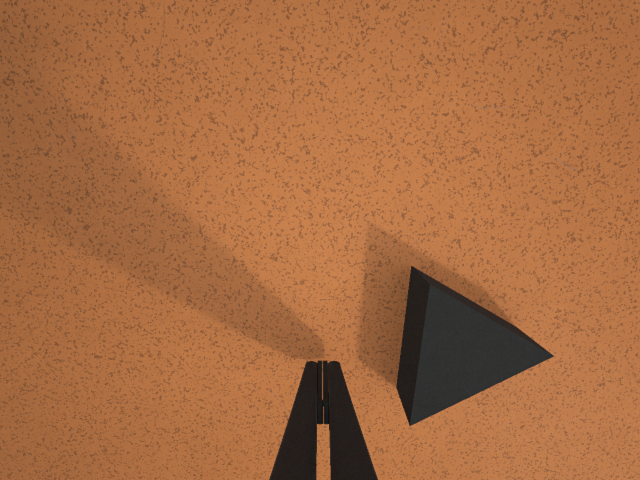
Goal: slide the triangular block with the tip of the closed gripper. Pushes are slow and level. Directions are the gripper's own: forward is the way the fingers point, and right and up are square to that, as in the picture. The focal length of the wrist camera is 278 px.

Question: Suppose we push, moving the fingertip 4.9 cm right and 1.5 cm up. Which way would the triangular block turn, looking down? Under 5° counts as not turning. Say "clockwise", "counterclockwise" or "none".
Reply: none

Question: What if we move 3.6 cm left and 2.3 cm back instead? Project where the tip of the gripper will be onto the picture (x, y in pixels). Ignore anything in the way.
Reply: (236, 407)

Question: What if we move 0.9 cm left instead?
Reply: (304, 369)

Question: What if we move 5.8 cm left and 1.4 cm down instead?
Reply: (207, 392)

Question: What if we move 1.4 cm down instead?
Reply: (322, 393)

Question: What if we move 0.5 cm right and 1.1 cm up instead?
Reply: (333, 349)
